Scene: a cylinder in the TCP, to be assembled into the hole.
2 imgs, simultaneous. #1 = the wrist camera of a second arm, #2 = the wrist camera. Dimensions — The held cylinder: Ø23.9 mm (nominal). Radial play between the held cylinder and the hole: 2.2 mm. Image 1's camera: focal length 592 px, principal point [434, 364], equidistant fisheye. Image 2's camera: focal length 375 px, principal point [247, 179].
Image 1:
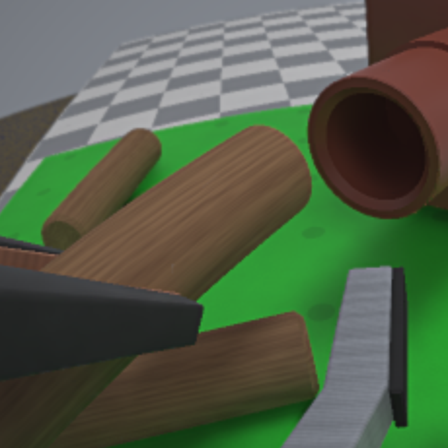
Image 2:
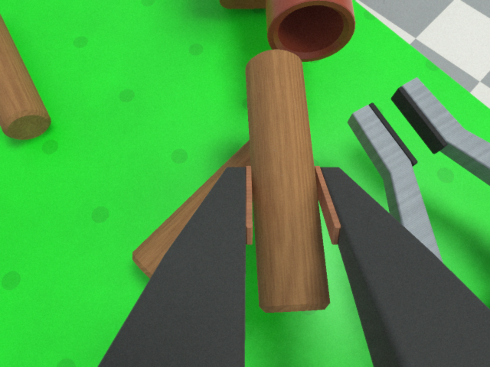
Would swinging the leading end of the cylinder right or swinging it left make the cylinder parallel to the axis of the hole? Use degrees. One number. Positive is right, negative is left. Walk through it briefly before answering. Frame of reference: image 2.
Leading end at [273, 64]
50 mm back along its center line: [283, 176]
If it were straight, that would be at [279, 175]
The difference has a component of 3.3 px right
At about 2.67 px/mm, that's 3.3 / 2.67 = 1.2 mm
Its back end leans asin(1.2 / 50) = 1° that way, so its leading end points left
Answer: 1
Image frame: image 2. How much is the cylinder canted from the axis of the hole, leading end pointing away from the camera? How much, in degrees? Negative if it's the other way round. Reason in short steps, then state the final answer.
If it were straight, the cylinder would be seen about 53° from end-on
It's seen about 54° from end-on
Its back end leans 54 - 53 = 1° away from the camera, so its leading end points towards the camera
Answer: -1
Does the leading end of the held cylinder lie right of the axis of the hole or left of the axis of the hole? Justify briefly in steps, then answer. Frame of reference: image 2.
Leading end at [273, 64], hole at [310, 34]
Gap along the axis ≈ 14.8 mm
Pushed straight in, it lands at [271, 36]
Its miss has a component of 39.0 px left
Scale that way ≈ 2.34 px/mm
Offset = 39.0 / 2.34 = 16.7 mm
Answer: left
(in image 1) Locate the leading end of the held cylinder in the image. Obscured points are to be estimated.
[275, 167]
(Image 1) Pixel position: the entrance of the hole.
[368, 150]
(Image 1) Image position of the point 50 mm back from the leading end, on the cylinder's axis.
[117, 289]
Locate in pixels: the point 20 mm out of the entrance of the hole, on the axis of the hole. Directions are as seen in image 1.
[318, 184]
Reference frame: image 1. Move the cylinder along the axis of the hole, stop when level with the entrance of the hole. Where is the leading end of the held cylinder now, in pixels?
[313, 145]
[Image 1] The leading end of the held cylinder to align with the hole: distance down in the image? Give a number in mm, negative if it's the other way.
8.5
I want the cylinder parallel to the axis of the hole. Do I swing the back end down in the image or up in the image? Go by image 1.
up
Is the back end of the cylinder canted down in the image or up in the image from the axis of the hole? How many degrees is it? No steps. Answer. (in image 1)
down, 2°
